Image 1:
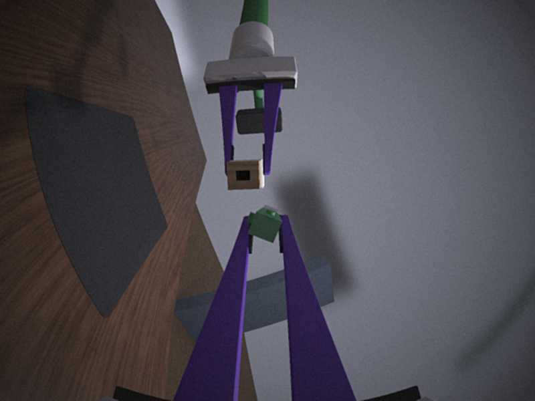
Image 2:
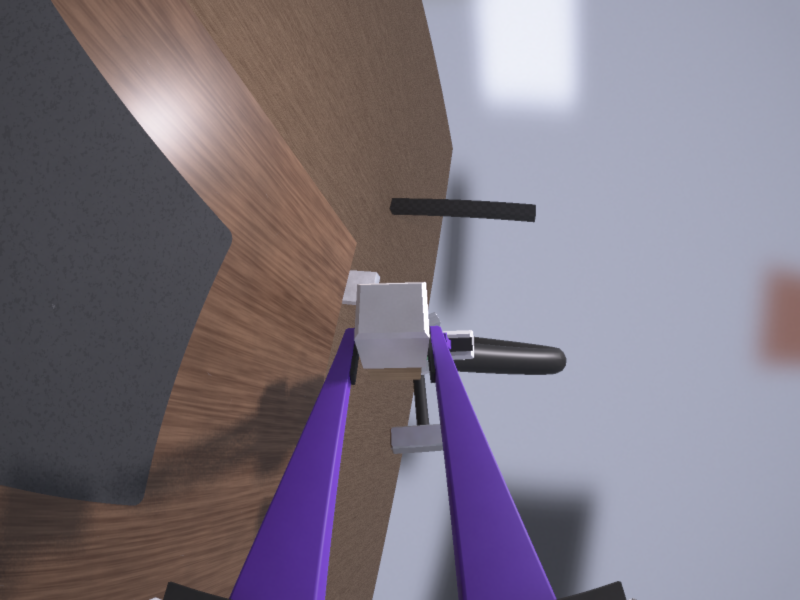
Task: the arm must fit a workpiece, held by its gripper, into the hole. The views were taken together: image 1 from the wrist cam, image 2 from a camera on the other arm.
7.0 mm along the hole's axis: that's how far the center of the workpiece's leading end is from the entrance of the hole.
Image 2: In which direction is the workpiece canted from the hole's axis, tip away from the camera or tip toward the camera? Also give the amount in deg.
0 degrees
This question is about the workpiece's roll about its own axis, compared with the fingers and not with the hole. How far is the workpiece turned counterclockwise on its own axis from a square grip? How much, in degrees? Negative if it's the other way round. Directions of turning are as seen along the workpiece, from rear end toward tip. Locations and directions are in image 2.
-23
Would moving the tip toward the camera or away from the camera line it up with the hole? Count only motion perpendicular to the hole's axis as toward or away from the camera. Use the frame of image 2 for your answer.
Toward
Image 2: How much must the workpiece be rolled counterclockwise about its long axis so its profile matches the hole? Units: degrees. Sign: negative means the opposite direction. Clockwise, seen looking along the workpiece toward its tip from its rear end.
+23
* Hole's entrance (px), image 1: x=243, y=175
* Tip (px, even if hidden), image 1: x=269, y=211
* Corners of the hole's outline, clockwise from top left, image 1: x=235, y=170, x=249, y=169, x=250, y=180, x=236, y=180
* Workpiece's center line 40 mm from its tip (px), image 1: x=265, y=225
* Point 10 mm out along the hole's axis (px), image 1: x=241, y=176
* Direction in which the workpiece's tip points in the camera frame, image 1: [0.07, -0.16, 0.99]
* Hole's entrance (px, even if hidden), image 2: x=395, y=360
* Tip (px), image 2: x=429, y=319
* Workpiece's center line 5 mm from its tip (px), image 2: x=429, y=323
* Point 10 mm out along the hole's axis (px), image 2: x=396, y=367
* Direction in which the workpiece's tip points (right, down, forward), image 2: [0.02, -0.53, -0.85]
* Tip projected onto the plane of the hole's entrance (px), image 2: x=430, y=313
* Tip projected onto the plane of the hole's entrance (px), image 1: x=269, y=209
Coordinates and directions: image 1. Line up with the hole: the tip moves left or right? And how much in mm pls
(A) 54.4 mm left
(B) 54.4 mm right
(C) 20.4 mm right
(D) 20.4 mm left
D
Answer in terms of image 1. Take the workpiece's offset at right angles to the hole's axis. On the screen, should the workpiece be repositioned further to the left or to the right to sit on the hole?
It should be repositioned further to the left.
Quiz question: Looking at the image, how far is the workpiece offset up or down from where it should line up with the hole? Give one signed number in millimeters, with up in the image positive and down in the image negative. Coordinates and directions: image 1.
-26.3 mm
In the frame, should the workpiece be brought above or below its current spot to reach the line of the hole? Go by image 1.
Above
